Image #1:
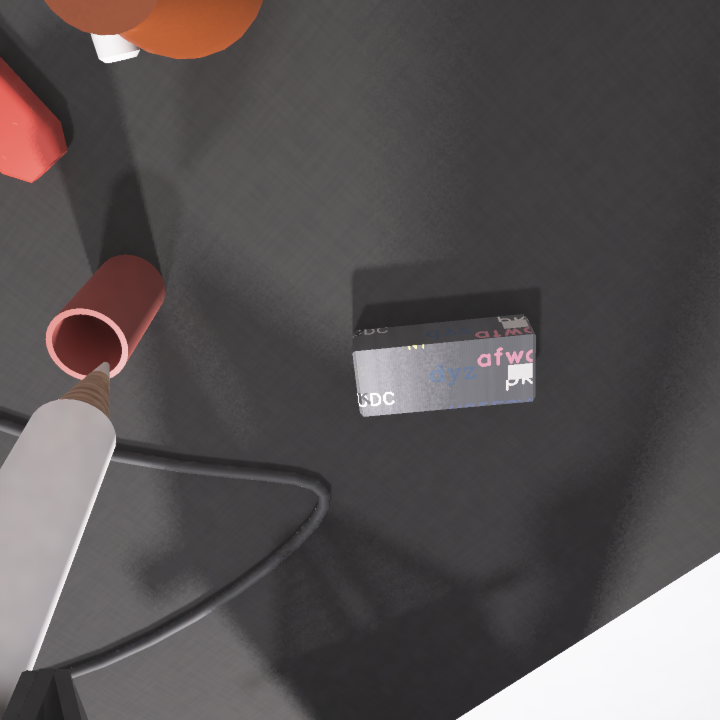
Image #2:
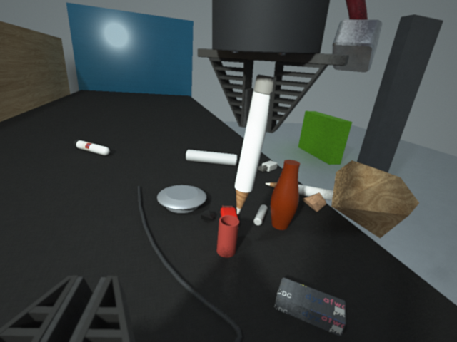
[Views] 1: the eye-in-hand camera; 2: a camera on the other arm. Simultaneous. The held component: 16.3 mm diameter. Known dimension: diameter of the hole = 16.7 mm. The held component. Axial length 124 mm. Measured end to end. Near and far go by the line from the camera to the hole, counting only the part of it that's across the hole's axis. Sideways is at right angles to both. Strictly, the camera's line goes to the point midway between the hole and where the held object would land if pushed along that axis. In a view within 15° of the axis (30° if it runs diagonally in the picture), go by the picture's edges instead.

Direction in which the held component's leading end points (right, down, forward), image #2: [-0.16, 0.89, 0.42]
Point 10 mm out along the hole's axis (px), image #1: [72, 365]
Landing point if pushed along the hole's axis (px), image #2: [236, 223]
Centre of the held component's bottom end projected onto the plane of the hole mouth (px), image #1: [120, 343]
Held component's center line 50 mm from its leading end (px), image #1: [37, 508]
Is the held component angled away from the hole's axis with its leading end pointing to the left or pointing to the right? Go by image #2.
Left
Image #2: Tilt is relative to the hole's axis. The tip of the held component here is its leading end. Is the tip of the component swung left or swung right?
It's swung left.
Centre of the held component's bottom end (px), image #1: [105, 365]
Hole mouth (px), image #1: [87, 345]
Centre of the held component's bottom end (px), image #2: [237, 213]
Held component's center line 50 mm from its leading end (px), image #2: [248, 166]
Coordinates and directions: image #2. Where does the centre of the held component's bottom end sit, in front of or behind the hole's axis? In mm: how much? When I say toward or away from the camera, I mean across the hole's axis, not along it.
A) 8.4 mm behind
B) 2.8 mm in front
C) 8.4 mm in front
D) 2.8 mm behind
B
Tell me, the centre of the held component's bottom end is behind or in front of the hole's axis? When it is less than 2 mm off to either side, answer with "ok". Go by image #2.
In front
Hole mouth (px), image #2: [229, 220]
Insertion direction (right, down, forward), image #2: [-0.08, 0.92, 0.38]
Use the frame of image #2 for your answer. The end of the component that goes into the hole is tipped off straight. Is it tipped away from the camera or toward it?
away
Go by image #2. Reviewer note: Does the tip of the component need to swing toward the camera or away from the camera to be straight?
The tip needs to swing 2.0° toward the camera.
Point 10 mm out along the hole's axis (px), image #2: [230, 212]
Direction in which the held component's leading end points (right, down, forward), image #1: [-0.07, -0.46, 0.88]
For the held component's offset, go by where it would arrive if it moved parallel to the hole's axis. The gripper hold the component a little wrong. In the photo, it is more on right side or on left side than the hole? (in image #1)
Right side
